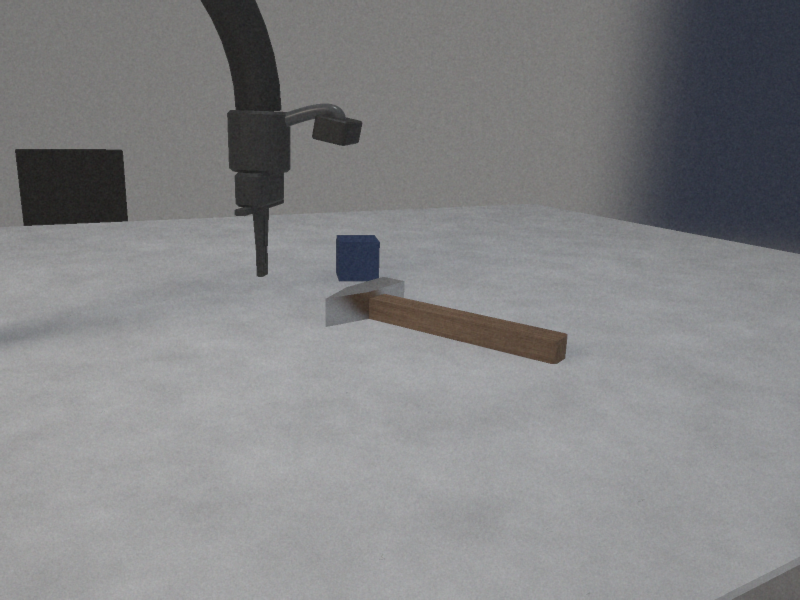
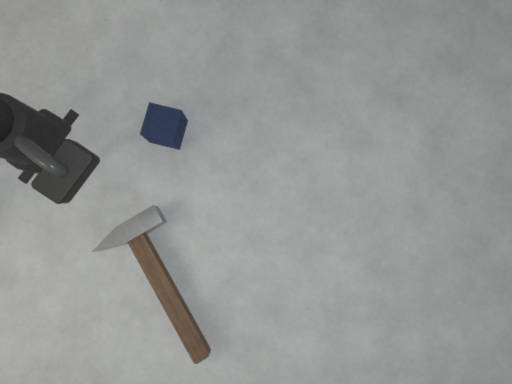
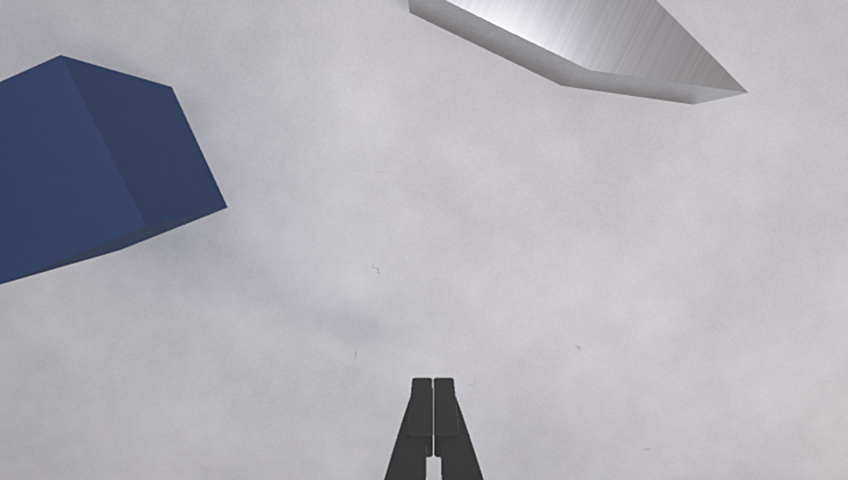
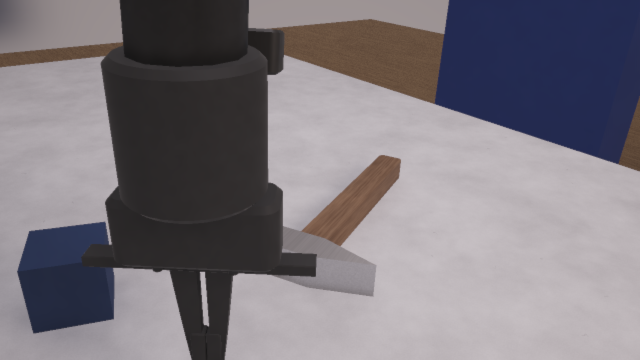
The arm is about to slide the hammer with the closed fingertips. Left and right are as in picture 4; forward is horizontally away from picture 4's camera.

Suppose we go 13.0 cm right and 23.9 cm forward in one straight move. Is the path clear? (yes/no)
no
